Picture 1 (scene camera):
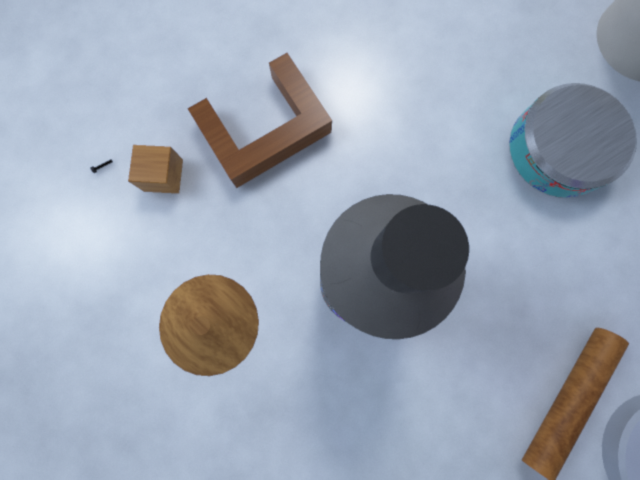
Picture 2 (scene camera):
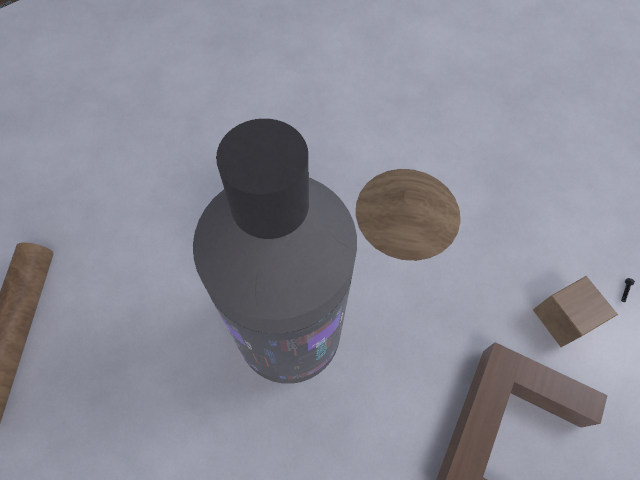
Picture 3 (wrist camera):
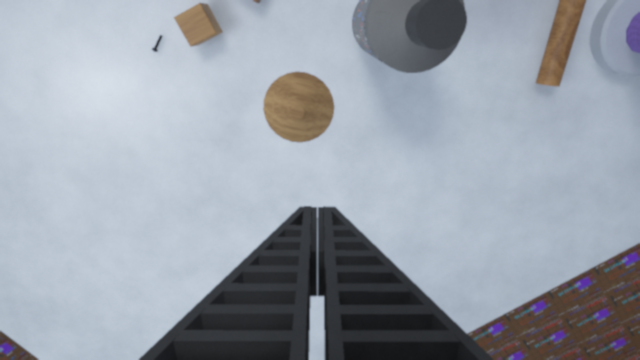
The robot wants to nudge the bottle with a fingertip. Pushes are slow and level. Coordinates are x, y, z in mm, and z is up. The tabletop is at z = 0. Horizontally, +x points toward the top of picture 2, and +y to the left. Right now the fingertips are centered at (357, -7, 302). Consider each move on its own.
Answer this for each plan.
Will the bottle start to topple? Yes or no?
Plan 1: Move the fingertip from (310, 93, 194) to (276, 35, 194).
Yes
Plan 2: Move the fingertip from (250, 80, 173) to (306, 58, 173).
Yes
